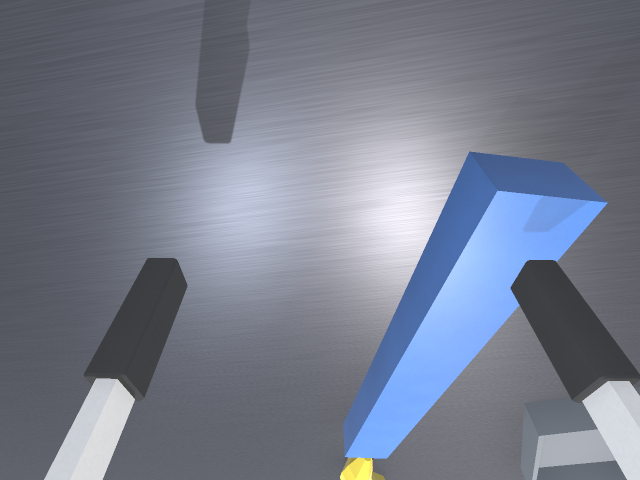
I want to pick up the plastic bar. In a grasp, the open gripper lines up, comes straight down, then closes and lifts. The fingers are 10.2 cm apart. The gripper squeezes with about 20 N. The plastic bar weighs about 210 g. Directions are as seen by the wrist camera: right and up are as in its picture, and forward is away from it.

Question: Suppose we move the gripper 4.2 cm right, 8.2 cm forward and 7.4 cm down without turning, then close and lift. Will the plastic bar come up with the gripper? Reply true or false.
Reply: false

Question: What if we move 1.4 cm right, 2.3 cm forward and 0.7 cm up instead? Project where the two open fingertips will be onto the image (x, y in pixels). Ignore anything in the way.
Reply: [245, 248] and [516, 250]

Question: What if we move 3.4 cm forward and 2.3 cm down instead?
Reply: [217, 321] and [467, 322]

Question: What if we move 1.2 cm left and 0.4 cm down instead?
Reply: [145, 287] and [479, 289]

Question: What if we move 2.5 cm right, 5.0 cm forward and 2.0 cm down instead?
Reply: [282, 304] and [505, 305]

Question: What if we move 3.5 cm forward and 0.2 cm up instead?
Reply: [218, 259] and [466, 261]

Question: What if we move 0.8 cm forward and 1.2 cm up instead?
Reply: [193, 233] and [502, 235]

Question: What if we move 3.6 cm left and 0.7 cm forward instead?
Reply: [80, 270] and [394, 272]
